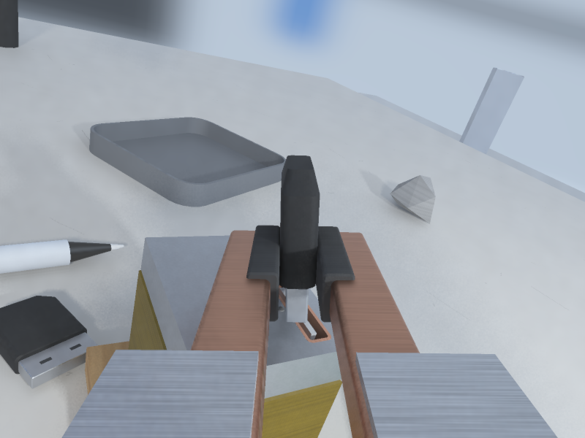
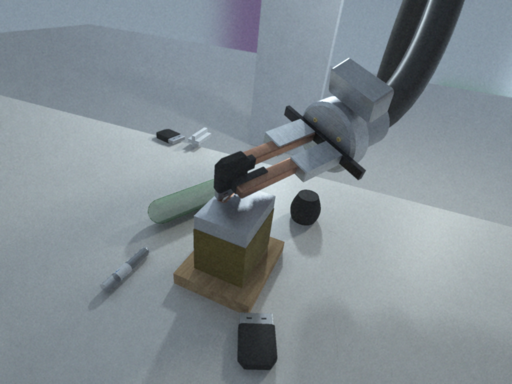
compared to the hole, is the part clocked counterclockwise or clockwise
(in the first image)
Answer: clockwise
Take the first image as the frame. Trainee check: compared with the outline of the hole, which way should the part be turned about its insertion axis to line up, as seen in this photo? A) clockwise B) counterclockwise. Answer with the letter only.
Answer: B
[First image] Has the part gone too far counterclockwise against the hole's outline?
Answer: No
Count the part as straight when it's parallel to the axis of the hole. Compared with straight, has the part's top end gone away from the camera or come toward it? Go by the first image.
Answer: Away
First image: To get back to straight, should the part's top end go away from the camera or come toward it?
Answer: Toward
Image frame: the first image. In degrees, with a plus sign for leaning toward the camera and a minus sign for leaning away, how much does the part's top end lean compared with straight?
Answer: -5°
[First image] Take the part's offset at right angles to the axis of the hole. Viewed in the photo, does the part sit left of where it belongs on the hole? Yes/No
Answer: Yes
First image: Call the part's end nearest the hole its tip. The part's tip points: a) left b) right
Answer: b
